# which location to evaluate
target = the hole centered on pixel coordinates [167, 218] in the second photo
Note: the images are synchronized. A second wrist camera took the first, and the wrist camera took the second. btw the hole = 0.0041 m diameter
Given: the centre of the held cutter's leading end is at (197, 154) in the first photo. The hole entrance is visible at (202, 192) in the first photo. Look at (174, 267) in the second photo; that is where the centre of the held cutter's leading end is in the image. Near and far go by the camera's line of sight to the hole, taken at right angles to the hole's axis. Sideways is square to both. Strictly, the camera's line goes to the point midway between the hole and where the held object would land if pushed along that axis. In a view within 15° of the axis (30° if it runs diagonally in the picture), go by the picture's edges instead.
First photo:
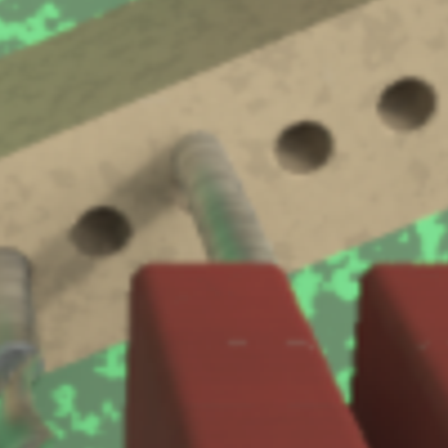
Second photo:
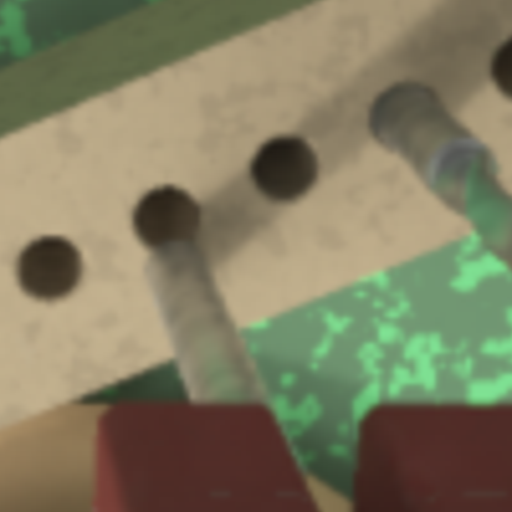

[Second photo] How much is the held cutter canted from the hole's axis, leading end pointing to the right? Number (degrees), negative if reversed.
0

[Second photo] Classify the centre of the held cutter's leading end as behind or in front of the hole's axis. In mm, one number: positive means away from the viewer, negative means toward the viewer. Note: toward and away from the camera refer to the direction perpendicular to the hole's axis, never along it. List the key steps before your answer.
The second photo: leading end at (174, 267), hole at (167, 218)
The first photo: leading end at (197, 154), hole at (202, 192)
Let g be the gap along the axis, d the offset away from the second photo's camera, and s the offset to the right in the second photo
s ≈ -0.8 mm
In the second photo it looks 2.9 mm out along the axis: 0.3 g + 0.95 d + 0.01 s = 2.9
In the first photo it looks -2.6 mm out along the axis: 0.45 g - 0.89 d + 0.02 s = -2.6
Solving: g = 0.2 mm, d = 3.0 mm
Final answer: 3.0

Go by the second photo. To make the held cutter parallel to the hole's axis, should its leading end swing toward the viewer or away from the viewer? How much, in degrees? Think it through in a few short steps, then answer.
Leading end at (174, 267)
10 mm back along its center line: (200, 329)
If it were straight, that would be at (197, 320)
The difference has a component of 9.5 px away from the viewer
At about 16.66 px/mm, that's 9.5 / 16.66 = 0.6 mm
Its back end leans asin(0.6 / 10) = 3° that way, so its leading end points toward the viewer
Final answer: away, 3 deg
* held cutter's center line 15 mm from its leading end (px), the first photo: (233, 240)
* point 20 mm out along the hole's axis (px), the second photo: (215, 326)
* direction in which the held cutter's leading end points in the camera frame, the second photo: [-0.02, -0.31, 0.95]
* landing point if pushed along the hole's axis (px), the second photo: (174, 266)
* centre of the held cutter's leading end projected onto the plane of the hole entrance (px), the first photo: (197, 153)
